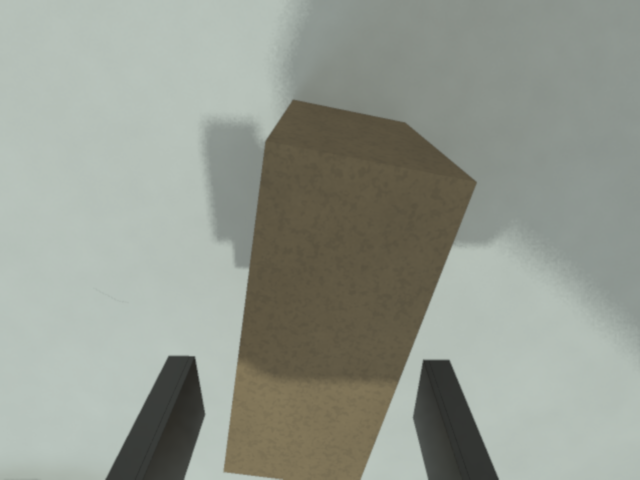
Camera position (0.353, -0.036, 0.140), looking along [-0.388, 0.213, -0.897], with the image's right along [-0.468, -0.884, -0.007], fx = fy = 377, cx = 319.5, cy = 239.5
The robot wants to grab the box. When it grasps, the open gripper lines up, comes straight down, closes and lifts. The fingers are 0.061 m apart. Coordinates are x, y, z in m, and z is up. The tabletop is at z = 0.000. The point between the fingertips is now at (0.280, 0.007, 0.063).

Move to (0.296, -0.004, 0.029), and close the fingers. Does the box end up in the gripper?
Yes

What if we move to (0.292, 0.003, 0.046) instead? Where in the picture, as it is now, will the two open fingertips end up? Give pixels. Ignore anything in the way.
(204, 312) and (402, 315)
